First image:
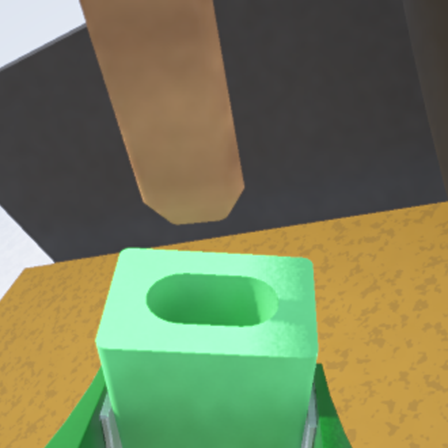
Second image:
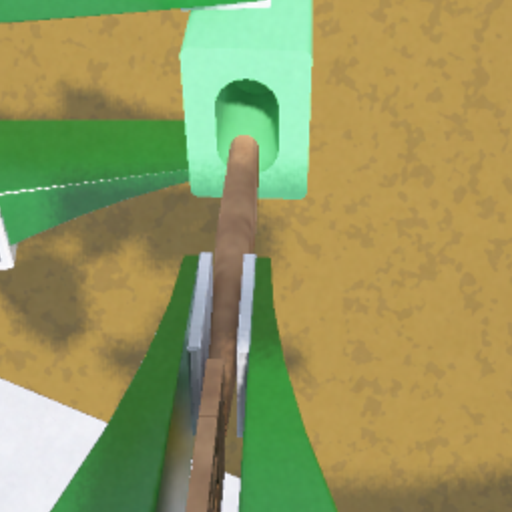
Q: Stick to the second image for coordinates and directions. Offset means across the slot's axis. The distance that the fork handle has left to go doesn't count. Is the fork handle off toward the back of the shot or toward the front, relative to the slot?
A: Toward the front
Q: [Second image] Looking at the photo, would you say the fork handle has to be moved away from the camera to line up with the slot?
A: Yes
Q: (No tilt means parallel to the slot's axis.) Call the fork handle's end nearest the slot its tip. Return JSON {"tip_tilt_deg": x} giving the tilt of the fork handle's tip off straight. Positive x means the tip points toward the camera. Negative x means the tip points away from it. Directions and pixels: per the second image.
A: {"tip_tilt_deg": -11}
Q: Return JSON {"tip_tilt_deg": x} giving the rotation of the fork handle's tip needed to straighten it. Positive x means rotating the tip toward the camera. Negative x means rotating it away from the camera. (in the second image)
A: {"tip_tilt_deg": 11}
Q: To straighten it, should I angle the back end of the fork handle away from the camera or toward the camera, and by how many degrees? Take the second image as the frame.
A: Away from the camera, 11 degrees
